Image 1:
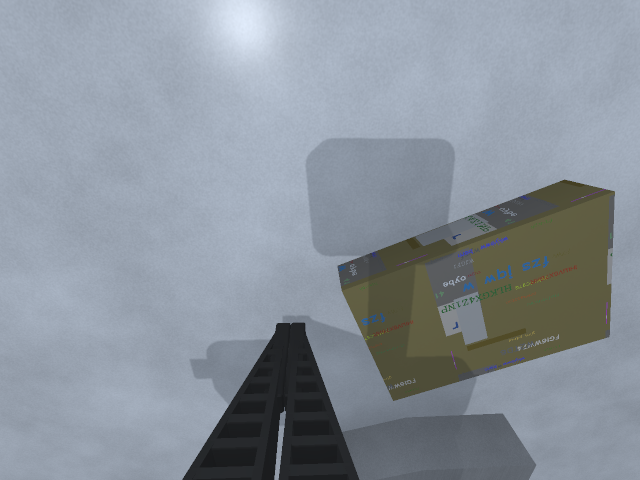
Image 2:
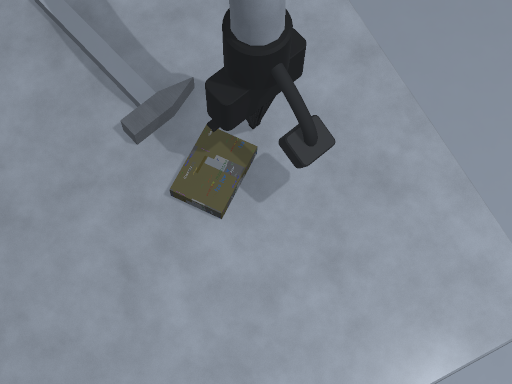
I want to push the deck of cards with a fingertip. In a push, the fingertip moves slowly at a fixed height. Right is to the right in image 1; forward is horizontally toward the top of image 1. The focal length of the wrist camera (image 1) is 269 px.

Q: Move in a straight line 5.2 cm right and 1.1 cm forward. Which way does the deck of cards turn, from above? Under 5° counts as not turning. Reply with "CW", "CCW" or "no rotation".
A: no rotation

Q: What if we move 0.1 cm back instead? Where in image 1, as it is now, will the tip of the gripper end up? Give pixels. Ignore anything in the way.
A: (291, 331)

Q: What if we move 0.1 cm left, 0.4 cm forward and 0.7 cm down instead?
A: (288, 311)

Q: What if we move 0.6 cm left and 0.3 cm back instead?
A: (277, 335)

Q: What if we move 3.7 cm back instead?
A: (294, 389)
